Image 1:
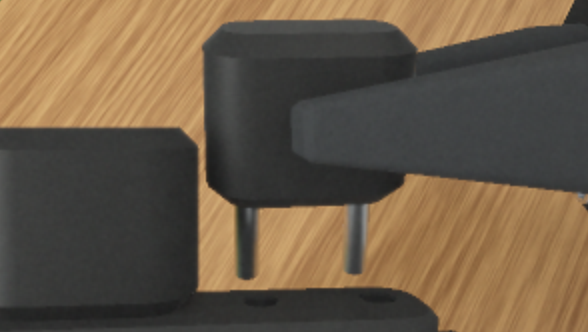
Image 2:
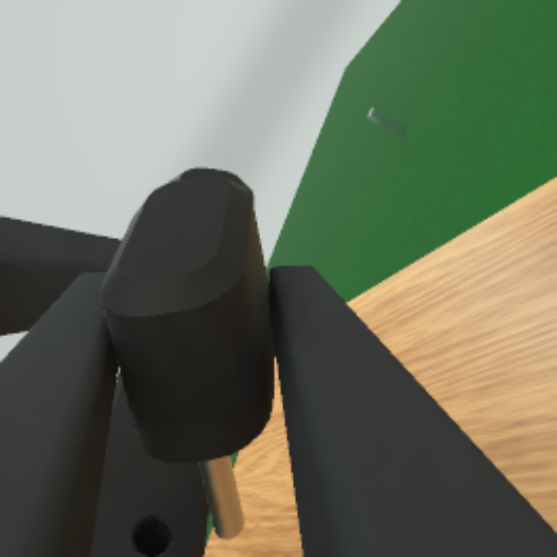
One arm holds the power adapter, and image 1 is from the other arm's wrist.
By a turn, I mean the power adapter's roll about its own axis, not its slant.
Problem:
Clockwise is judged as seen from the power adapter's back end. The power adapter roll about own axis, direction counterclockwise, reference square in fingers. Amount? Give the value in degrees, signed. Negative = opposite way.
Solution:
-8

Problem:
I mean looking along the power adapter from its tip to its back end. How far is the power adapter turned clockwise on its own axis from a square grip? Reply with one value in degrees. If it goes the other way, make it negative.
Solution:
-8

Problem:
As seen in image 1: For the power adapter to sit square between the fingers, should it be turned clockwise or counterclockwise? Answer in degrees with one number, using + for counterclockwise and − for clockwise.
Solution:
+8

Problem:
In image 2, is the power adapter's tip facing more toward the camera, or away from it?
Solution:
Away
